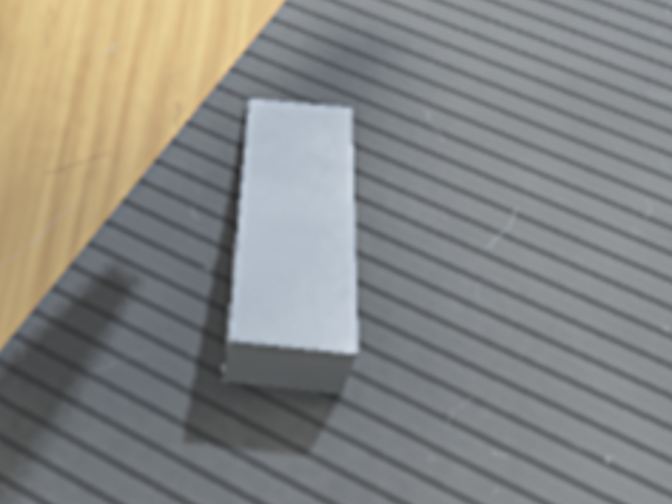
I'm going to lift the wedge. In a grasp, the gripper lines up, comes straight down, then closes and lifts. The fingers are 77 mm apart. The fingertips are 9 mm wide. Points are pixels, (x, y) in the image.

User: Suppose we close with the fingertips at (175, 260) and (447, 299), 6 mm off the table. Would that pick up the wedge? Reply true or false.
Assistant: true
